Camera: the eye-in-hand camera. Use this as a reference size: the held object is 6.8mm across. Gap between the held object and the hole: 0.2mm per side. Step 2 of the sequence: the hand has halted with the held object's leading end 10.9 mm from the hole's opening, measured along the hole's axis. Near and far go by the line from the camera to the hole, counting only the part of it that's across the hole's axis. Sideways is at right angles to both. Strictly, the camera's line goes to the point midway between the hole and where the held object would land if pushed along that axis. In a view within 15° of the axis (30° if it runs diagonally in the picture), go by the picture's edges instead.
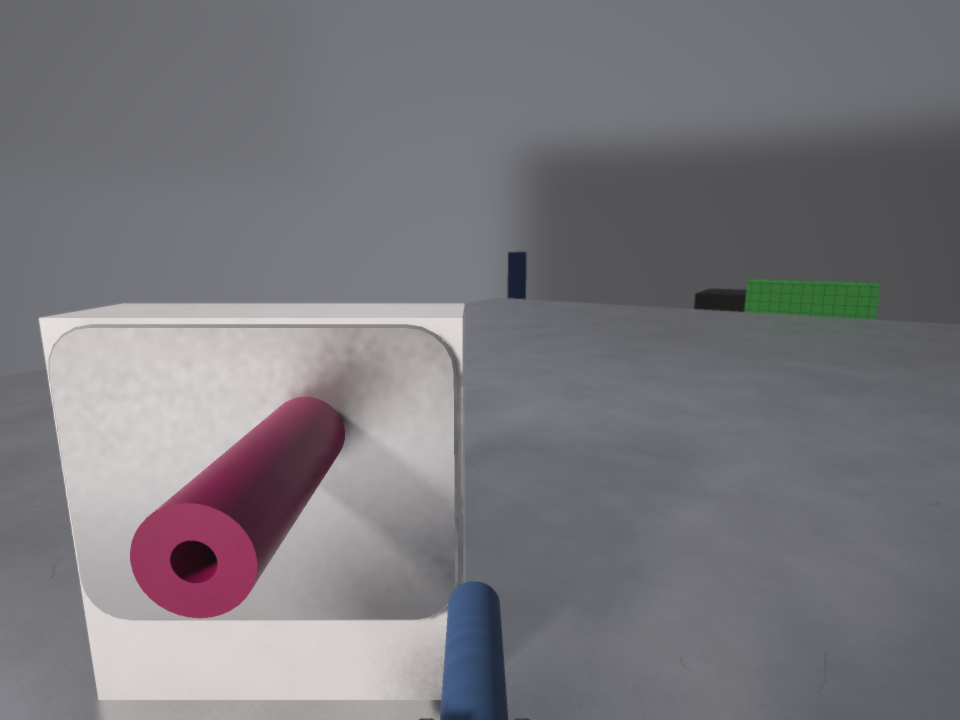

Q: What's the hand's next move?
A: Shift the held object 38.1 mm left and 17.7 mm away from the camera. Then push it straight in.
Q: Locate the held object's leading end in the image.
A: (474, 604)
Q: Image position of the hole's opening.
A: (193, 562)
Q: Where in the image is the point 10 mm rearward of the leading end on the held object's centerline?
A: (474, 659)
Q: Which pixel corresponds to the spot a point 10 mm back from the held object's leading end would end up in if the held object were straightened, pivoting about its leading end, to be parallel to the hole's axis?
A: (474, 660)
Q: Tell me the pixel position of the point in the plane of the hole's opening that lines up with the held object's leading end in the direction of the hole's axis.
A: (474, 559)
